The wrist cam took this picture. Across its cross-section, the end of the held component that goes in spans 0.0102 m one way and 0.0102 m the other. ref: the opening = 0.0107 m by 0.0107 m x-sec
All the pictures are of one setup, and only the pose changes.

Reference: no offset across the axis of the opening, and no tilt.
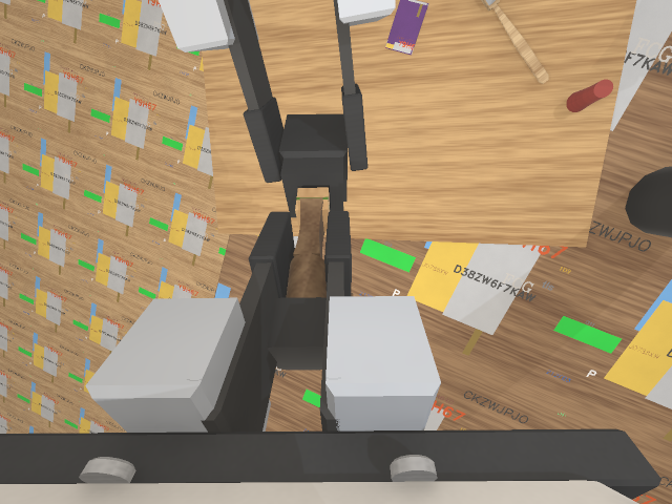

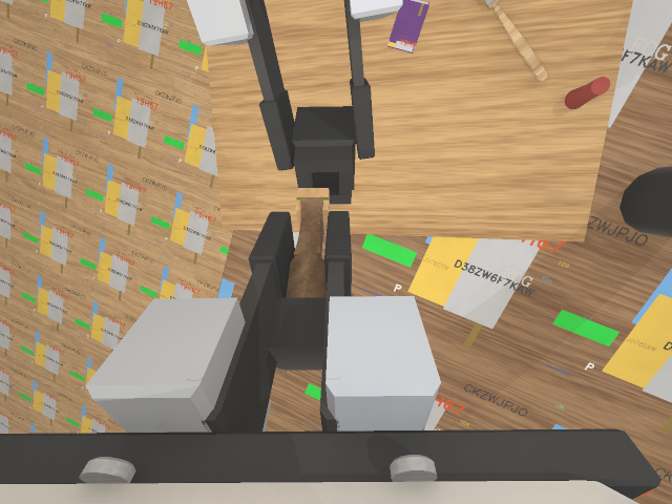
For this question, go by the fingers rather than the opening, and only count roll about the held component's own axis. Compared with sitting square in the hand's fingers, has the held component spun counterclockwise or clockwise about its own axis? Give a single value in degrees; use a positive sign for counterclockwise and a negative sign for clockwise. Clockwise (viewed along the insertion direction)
-1

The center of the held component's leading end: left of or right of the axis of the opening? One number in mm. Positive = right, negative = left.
-3.3

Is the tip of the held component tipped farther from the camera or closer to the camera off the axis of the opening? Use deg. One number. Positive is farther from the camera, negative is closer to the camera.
0

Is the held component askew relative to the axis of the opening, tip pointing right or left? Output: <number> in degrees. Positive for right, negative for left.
0

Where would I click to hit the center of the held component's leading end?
[314, 198]

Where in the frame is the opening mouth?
[324, 184]

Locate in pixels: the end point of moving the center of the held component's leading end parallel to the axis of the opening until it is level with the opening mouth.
[315, 182]

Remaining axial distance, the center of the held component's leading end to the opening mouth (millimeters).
8.9 mm

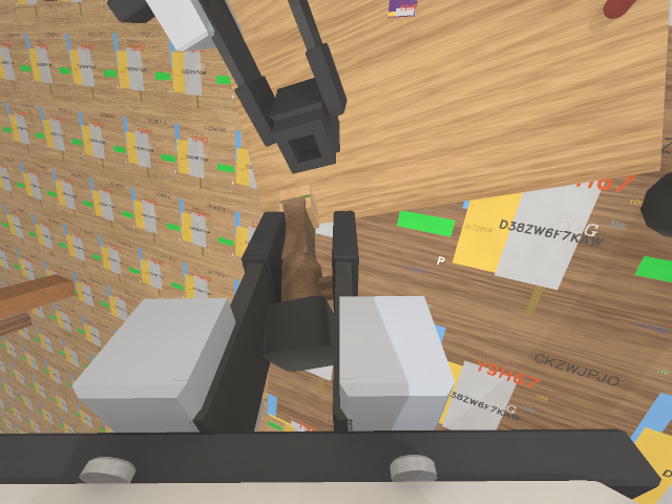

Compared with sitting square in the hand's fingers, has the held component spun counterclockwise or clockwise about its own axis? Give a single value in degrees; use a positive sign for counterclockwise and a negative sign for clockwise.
10

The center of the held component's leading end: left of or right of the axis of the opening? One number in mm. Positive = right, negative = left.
-0.1

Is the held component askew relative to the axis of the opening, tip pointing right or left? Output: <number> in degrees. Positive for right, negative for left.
-6

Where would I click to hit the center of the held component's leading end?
[299, 198]

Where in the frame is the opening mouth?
[305, 149]

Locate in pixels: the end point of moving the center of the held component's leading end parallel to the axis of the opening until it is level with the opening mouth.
[305, 149]

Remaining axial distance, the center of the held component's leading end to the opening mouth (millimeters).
29.0 mm

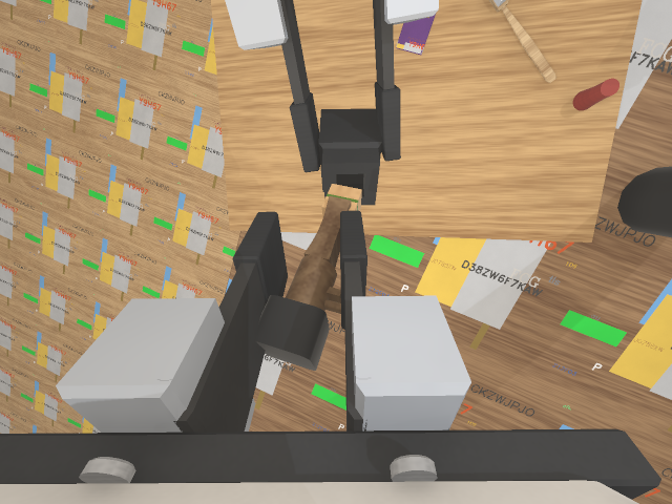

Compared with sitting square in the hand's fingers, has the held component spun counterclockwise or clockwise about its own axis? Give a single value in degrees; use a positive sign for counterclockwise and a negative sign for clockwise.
1

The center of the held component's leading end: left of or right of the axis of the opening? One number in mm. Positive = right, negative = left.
-1.4

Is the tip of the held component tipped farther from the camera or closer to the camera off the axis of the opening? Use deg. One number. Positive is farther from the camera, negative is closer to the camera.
-4

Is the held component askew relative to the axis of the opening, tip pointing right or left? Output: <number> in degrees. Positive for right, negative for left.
17

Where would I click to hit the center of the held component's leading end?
[347, 196]

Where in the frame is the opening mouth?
[350, 185]

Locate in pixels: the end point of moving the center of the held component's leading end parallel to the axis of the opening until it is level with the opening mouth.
[346, 177]

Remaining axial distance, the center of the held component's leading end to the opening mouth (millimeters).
10.4 mm

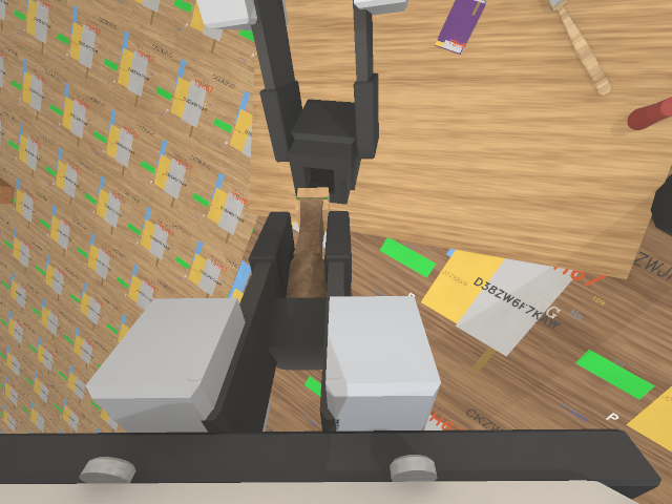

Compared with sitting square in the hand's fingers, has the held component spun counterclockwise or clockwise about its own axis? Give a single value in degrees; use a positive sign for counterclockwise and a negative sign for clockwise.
0

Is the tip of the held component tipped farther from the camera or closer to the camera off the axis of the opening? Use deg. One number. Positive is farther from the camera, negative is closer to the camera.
4

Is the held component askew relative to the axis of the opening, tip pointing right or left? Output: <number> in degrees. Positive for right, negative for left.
-10

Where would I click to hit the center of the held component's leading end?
[314, 198]

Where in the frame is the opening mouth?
[319, 180]

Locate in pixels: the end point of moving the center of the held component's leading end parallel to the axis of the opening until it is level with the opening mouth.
[319, 184]

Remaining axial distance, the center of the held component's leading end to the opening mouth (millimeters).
7.5 mm

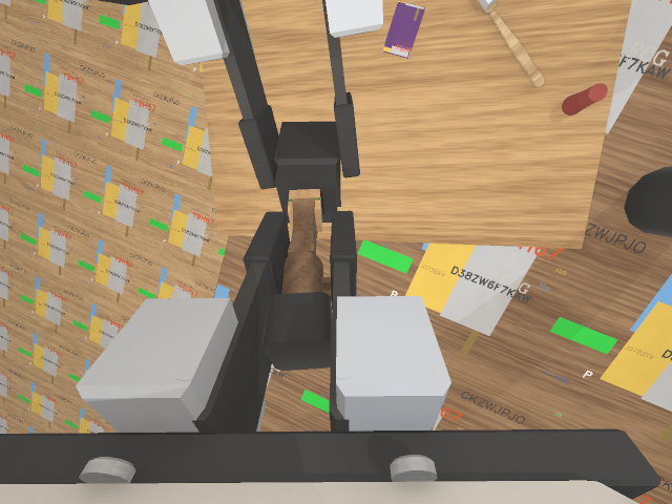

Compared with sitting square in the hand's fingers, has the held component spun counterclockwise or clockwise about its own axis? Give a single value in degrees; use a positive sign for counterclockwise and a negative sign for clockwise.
0

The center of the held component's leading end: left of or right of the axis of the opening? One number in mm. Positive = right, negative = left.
-0.9

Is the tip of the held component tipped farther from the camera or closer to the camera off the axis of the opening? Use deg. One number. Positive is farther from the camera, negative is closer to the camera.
3

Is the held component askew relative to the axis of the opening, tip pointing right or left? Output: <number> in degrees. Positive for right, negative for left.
-2

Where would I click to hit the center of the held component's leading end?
[306, 200]

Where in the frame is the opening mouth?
[308, 203]

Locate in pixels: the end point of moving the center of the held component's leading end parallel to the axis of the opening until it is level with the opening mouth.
[306, 199]

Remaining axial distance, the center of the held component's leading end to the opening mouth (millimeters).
0.6 mm

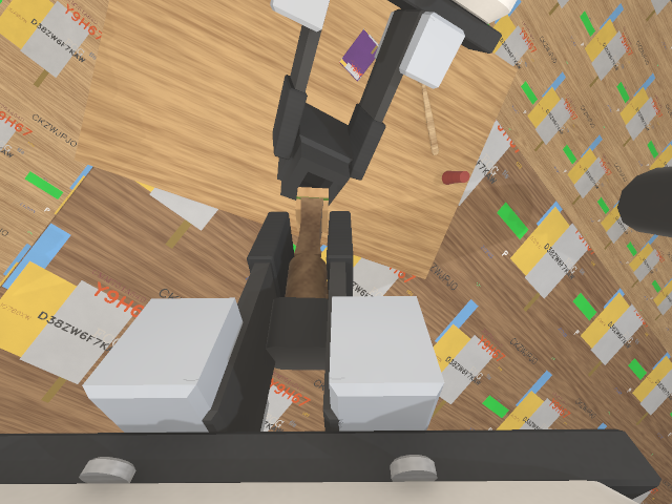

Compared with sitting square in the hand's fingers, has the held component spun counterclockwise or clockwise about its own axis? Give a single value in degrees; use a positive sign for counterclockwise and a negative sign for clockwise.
-5

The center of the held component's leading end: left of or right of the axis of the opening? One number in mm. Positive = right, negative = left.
-0.4

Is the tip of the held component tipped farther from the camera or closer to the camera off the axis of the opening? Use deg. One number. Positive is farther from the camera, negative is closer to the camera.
2

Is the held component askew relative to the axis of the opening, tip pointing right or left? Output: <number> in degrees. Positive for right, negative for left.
4

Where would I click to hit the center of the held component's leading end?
[313, 198]

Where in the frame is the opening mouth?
[314, 186]

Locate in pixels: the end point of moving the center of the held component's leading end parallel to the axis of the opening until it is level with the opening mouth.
[313, 175]

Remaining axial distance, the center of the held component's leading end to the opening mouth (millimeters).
11.8 mm
